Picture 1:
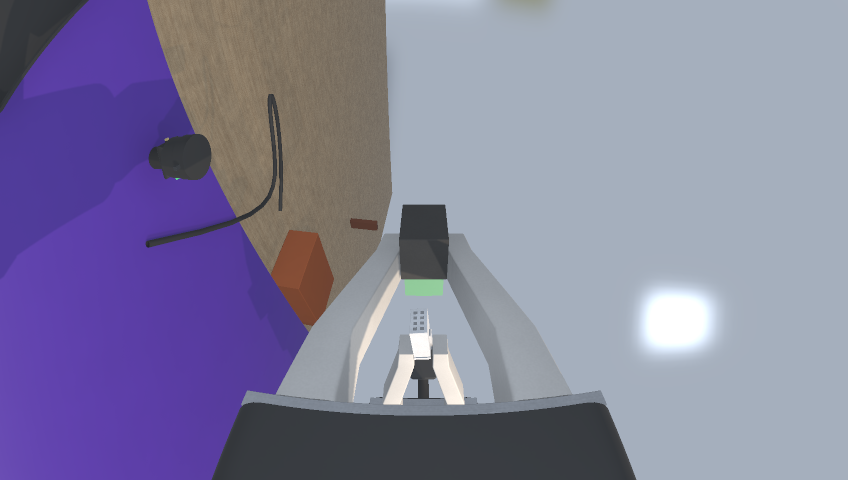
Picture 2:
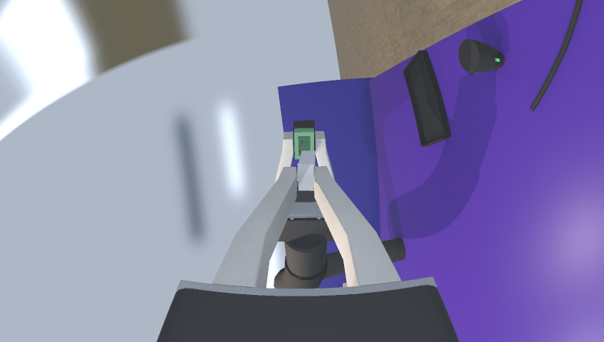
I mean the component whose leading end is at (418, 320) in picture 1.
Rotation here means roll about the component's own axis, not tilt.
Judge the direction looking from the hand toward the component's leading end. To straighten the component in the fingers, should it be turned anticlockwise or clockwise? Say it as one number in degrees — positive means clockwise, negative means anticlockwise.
0
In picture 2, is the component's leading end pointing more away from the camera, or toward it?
away
